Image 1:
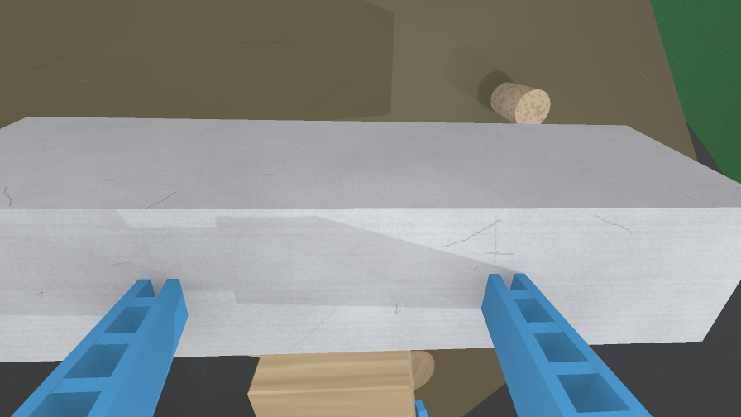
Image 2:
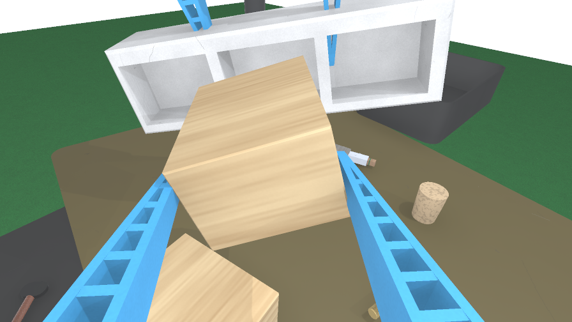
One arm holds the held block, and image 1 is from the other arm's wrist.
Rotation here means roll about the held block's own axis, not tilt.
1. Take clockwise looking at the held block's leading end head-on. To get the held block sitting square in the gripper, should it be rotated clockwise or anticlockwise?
anticlockwise
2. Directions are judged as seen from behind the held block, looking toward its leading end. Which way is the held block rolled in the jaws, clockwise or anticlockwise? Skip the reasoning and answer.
anticlockwise
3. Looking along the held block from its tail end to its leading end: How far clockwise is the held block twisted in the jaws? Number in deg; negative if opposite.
-17
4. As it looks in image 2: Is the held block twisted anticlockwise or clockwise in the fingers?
anticlockwise
